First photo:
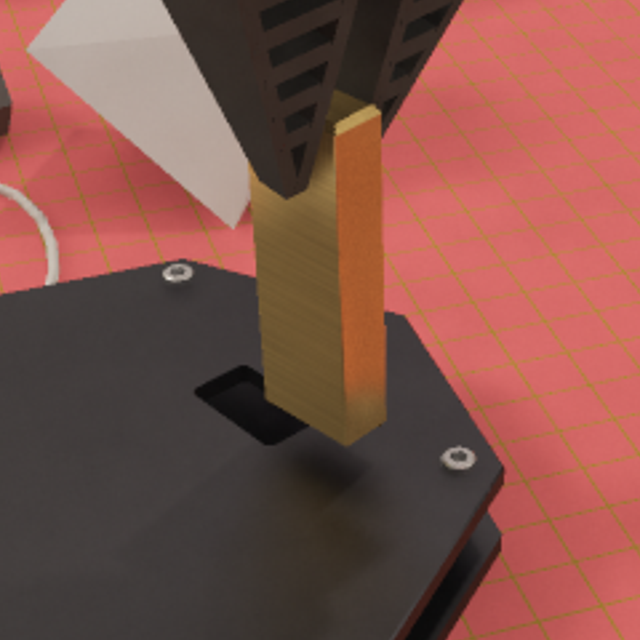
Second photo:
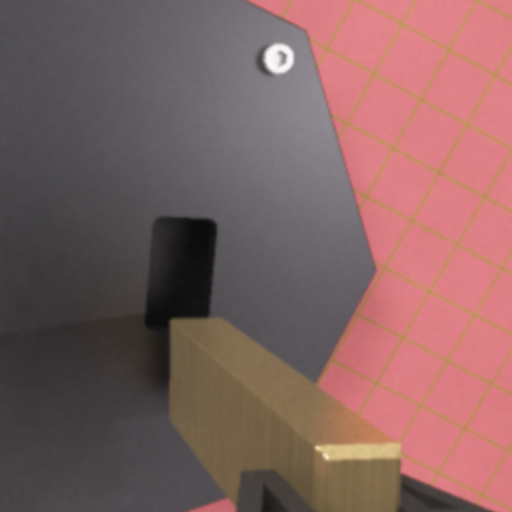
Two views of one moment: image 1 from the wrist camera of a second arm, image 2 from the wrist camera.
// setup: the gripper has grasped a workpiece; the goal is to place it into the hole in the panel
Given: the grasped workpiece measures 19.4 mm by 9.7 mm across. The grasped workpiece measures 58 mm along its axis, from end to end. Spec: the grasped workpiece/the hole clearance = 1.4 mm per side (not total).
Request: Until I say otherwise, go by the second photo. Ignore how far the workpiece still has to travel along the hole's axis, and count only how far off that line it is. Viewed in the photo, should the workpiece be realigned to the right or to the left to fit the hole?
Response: Left
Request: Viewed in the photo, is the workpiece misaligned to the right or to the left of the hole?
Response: Right
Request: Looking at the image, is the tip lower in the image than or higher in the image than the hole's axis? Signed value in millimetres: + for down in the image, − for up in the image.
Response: 16.4
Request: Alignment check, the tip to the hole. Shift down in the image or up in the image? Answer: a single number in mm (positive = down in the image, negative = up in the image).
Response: -16.4
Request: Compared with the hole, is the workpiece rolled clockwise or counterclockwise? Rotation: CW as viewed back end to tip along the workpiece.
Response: counterclockwise
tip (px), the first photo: (325, 414)
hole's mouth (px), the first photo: (256, 404)
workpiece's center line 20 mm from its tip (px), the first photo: (321, 315)
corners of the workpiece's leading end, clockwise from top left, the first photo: (269, 403), (305, 381), (382, 425), (346, 449)
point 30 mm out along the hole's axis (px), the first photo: (244, 257)
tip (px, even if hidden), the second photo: (194, 368)
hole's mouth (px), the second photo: (180, 275)
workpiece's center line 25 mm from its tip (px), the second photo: (245, 419)
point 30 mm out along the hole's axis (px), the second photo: (239, 312)
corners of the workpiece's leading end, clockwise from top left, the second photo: (172, 320), (217, 319), (216, 414), (171, 416)
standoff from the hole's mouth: 5.8 mm
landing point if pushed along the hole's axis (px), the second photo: (184, 358)
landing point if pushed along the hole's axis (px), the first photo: (326, 441)
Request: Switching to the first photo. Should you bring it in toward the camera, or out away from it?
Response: Out away from it
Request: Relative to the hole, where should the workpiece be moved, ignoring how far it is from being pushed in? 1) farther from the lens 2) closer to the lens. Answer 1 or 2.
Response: 1
